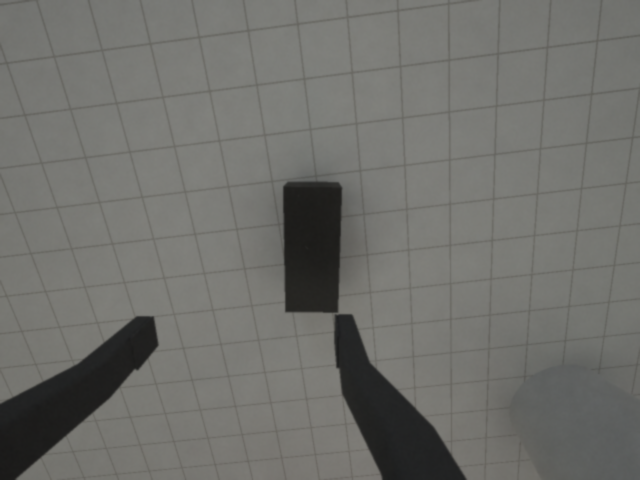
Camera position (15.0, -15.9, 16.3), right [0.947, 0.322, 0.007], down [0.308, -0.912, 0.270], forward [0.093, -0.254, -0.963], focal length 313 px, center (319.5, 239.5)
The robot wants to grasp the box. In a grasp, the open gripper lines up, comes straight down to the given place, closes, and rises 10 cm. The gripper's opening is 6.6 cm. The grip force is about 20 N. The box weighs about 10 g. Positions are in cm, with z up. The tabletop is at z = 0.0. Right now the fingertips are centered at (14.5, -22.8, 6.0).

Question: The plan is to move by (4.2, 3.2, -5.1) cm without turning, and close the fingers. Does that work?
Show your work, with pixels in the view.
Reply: Open fingertips: (298, 246) and (426, 245)
Their height above the table: 0.9 cm
Way in: a finger hits the box at (295, 269).
Answer: No

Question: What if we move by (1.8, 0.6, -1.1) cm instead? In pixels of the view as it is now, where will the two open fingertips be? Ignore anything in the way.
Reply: (215, 316) and (378, 315)

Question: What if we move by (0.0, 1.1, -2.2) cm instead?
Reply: (186, 282) and (340, 280)

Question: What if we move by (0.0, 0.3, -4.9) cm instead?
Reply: (204, 274) and (331, 273)

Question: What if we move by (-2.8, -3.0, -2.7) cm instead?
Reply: (114, 334) and (254, 333)

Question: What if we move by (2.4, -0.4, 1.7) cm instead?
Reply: (200, 391) and (400, 389)

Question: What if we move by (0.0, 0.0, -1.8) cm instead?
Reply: (177, 307) and (332, 306)

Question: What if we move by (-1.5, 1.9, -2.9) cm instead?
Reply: (164, 247) and (313, 246)

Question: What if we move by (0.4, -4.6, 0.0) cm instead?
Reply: (145, 426) and (306, 424)
